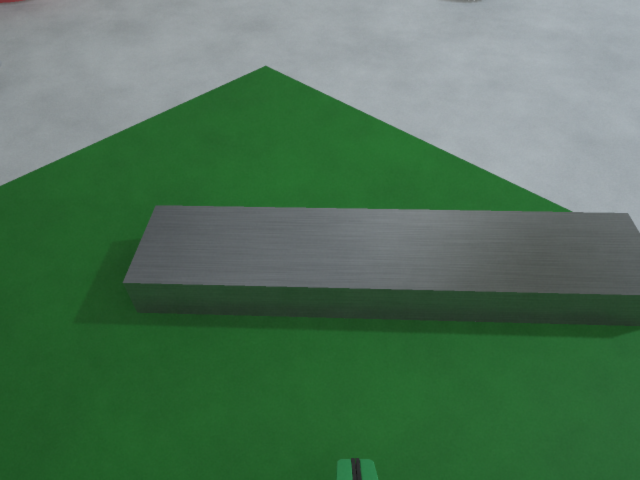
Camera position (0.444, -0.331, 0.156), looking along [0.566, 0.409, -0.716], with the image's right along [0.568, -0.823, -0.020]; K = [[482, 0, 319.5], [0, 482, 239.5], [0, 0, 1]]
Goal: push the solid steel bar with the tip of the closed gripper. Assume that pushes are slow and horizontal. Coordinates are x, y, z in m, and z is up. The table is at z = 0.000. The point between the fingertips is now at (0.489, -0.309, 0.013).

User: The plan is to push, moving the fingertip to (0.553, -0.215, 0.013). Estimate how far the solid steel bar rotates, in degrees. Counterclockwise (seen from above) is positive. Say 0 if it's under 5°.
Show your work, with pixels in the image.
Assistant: The push goes from (355, 465) to (249, 213).
In the image, it goes mostly up.
The center of mass is at (387, 261). Projected to the push's height, it's at (388, 255).
The push's line passes left of the center of mass.
Pushing up, left of the center of mass, turns it clockwise.
Answer: -23
